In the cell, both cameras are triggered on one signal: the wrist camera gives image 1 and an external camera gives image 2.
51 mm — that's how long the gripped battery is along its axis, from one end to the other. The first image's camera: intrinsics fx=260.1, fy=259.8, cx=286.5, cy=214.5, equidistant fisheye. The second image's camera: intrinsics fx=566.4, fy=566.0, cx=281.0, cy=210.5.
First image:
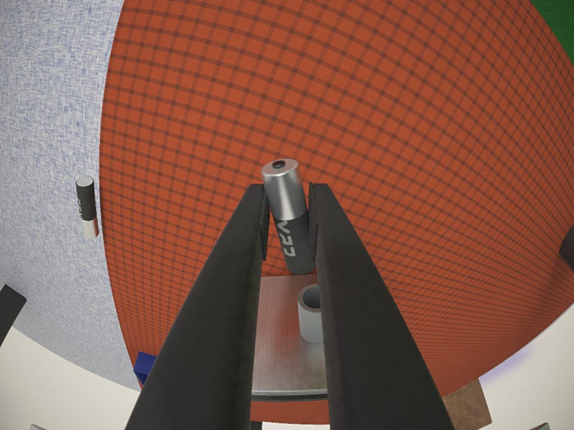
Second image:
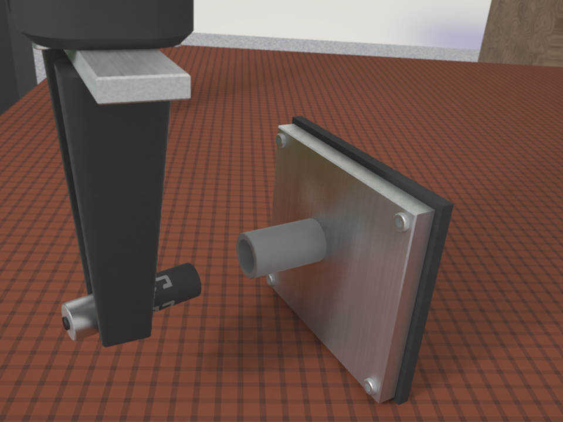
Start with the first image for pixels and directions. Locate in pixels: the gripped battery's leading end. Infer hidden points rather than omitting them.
[301, 263]
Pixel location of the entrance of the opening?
[316, 297]
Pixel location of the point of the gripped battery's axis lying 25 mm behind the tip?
[292, 221]
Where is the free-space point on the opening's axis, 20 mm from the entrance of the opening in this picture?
[316, 273]
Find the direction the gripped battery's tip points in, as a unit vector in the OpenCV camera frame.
[0.20, 0.81, 0.55]
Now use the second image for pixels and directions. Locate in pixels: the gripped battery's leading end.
[193, 279]
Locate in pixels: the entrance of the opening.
[245, 256]
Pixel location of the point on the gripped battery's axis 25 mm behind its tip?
[134, 299]
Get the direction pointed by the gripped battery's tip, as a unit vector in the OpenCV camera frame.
[0.80, -0.24, 0.55]
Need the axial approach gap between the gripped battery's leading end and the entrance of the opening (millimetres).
27.1
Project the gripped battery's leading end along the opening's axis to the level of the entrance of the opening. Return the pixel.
[253, 264]
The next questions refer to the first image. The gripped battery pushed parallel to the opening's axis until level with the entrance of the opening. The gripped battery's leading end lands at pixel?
[303, 297]
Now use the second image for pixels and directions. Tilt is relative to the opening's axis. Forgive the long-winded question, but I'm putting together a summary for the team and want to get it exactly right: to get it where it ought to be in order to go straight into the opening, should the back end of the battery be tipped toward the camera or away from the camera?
Away
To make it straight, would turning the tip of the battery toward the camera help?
Yes
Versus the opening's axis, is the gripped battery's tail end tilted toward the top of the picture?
No
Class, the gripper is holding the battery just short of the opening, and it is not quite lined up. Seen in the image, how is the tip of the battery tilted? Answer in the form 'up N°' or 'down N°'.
up 4.8°
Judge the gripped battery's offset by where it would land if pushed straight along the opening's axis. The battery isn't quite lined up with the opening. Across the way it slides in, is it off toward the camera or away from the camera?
toward
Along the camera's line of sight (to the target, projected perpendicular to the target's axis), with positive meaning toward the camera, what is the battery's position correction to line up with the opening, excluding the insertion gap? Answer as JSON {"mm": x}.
{"mm": -5.4}
